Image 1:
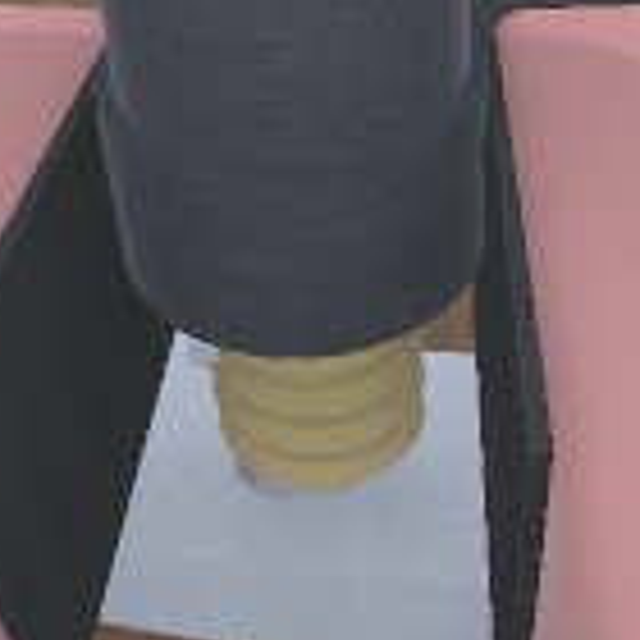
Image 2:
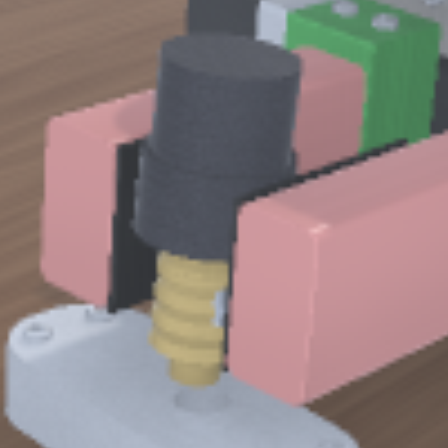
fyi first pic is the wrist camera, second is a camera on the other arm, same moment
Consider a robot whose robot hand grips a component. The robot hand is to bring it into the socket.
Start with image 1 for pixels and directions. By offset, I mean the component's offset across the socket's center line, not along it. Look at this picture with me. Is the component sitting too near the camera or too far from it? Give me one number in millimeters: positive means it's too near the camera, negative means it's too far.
+1.5 mm
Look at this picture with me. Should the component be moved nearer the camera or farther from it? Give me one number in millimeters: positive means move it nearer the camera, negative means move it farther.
-1.5 mm
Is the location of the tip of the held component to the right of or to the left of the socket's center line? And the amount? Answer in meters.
Right, 0.0025 m
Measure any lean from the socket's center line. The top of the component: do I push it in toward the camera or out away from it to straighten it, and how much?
Out away from the camera, 3 degrees
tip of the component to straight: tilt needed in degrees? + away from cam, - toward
-3°
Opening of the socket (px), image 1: (289, 460)
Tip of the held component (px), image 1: (326, 453)
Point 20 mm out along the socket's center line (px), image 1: (265, 243)
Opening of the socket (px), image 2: (201, 399)
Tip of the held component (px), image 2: (194, 375)
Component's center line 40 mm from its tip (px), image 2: (227, 91)
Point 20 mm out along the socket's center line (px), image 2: (212, 263)
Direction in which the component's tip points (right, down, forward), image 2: [-0.15, 0.93, 0.34]
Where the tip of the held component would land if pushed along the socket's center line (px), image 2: (193, 389)
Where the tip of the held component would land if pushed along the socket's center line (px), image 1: (328, 473)
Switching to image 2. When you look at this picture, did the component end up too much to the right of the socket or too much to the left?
left
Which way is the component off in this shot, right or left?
It's off to the left.
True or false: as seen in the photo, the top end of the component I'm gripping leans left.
False
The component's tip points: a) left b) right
a
